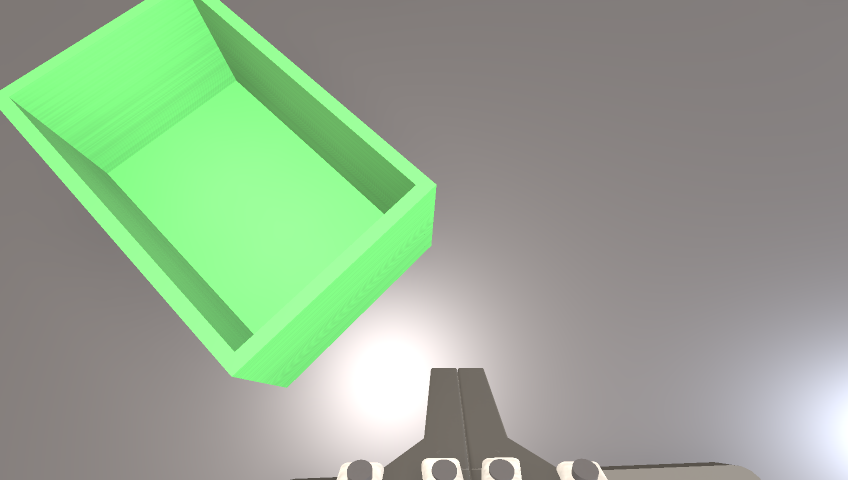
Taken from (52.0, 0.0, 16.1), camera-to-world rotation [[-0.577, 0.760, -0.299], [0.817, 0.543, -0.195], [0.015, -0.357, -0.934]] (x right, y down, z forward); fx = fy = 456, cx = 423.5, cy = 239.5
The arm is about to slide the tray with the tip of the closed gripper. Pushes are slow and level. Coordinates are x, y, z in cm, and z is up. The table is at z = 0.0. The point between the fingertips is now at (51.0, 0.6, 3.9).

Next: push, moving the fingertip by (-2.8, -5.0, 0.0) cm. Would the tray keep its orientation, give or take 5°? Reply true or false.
false

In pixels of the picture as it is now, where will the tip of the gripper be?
(366, 209)

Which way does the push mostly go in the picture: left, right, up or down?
up

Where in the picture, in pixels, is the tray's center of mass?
(242, 187)

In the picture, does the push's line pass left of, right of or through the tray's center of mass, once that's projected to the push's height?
Right of it
